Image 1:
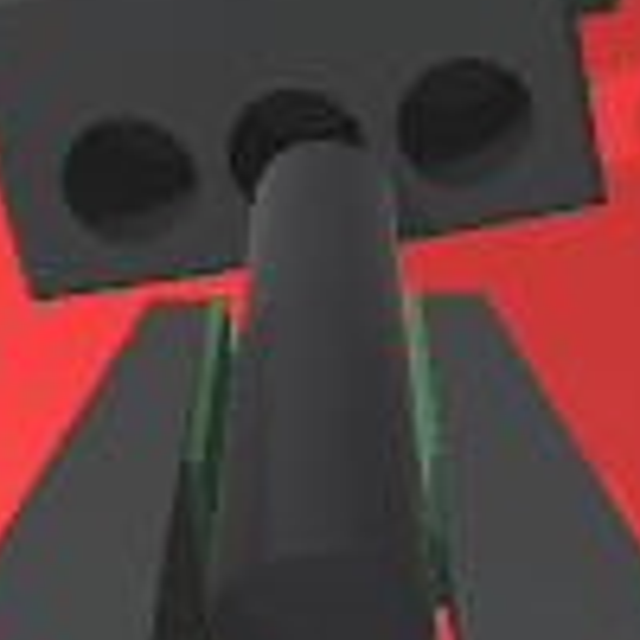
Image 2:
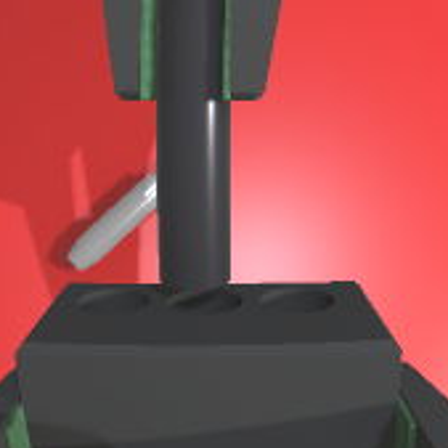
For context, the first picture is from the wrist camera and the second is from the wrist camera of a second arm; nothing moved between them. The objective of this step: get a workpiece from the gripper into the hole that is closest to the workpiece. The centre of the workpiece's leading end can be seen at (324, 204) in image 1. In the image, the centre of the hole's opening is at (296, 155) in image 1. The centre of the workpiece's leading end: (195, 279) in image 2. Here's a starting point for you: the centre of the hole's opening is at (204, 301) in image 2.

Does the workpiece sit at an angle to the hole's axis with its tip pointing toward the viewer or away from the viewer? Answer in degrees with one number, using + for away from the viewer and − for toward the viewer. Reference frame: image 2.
0
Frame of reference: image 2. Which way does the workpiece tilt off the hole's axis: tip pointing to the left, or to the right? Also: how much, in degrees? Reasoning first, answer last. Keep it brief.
Tip at (195, 279)
30 mm back along its center line: (193, 98)
If it were straight, that would be at (193, 98)
The difference has a component of 0.0 px to the right
At about 6.22 px/mm, that's 0.0 / 6.22 = 0.0 mm
Its rear end leans asin(0.0 / 30) = 0° that way
Answer: 0 deg
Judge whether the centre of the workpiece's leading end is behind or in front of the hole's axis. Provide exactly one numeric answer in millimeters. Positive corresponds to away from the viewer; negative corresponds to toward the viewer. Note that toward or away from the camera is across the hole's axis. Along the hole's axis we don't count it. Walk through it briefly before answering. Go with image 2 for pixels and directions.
Image 2: tip at (195, 279), hole at (204, 301)
Image 1: tip at (324, 204), hole at (296, 155)
Let g be the gap along the axis, d the offset away from image 2's camera, and s the offset to the right in image 2
s ≈ -1.5 mm
In image 2 it looks 3.7 mm out along the axis: 0.94 g + 0.34 d = 3.7
In image 1 it looks 4.1 mm out along the axis: 0.36 g + 0.88 d + 0.3 s = 4.1
Solving: g = 2.4 mm, d = 4.2 mm
Answer: 4.2
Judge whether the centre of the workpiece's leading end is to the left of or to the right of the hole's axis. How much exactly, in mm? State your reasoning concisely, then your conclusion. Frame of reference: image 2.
Tip at (195, 279), hole at (204, 301)
Gap along the axis ≈ 2.5 mm
Pushed straight in, it lands at (195, 293)
Its miss has a component of 9.0 px to the left
Scale that way ≈ 6.0 px/mm
Offset = 9.0 / 6.0 = 1.5 mm
Answer: Left, 1.5 mm
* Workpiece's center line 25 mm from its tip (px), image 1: (322, 340)
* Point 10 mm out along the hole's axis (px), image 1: (293, 199)
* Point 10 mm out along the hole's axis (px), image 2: (203, 241)
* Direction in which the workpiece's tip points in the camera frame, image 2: [-0.02, 0.99, 0.16]
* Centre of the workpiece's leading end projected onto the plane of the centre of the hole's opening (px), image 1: (324, 194)
